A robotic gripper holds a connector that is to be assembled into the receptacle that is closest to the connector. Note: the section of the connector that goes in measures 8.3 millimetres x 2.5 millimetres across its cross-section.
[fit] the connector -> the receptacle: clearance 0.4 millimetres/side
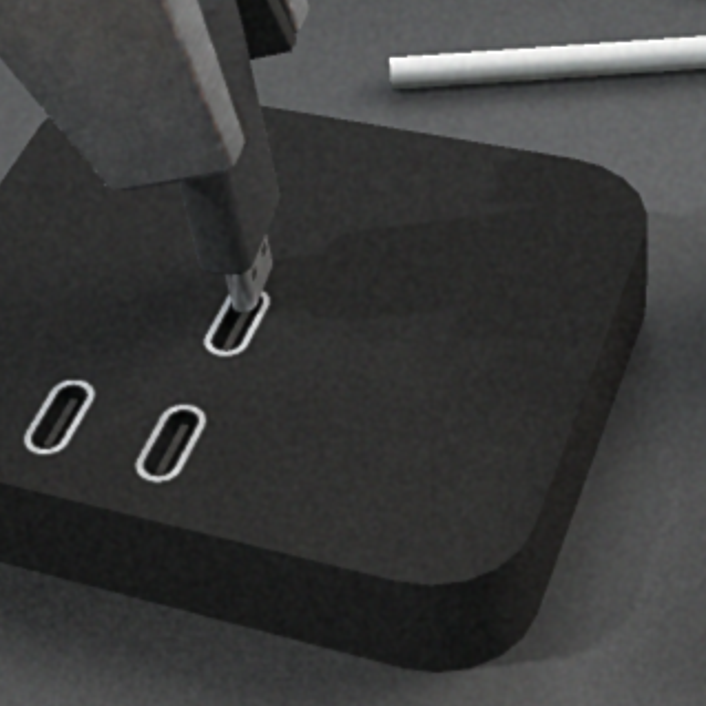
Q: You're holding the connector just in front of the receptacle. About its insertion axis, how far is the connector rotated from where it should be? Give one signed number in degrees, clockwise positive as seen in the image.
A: -5°

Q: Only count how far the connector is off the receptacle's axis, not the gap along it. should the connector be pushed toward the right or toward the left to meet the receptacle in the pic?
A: toward the left

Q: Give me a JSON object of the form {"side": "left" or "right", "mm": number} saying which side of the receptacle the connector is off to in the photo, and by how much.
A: {"side": "right", "mm": 2}

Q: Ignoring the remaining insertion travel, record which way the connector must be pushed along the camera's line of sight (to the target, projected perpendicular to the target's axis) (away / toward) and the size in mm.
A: Toward, 5 mm

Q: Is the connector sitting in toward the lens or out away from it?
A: out

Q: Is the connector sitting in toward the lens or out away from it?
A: out

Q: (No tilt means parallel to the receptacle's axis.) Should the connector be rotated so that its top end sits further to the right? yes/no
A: yes

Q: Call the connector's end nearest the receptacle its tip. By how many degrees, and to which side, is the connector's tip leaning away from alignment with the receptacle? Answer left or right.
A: 5 degrees, right
